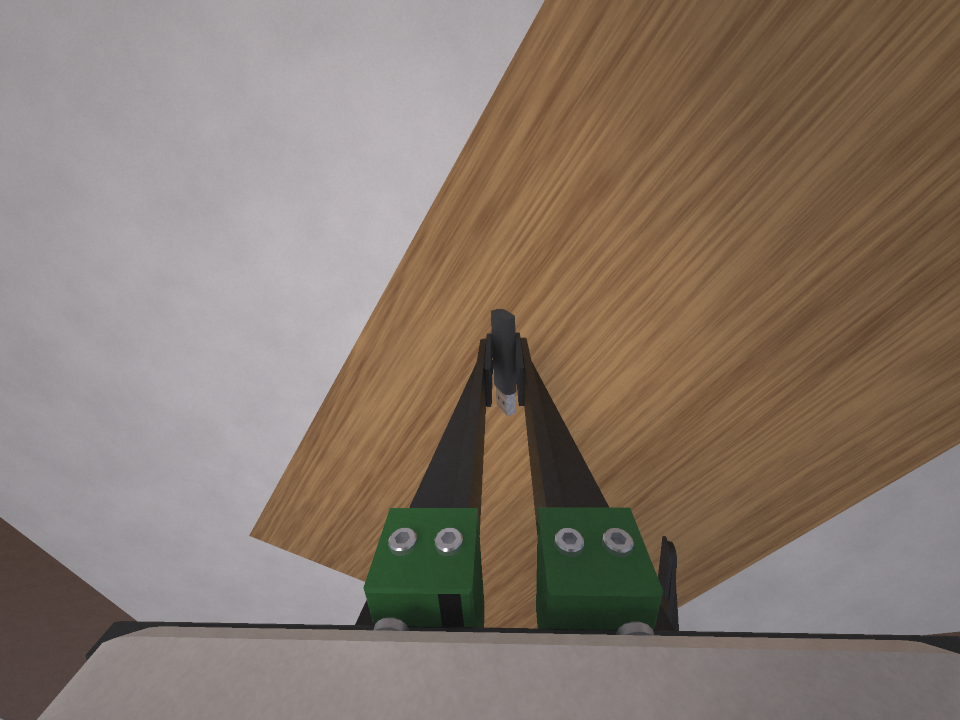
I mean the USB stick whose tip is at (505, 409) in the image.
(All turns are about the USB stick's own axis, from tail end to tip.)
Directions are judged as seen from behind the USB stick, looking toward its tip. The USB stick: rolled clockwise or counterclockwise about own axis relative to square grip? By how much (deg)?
counterclockwise, 26°
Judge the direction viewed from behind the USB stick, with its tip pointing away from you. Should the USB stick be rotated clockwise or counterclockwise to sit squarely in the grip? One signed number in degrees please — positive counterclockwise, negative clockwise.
-26
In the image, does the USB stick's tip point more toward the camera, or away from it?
away
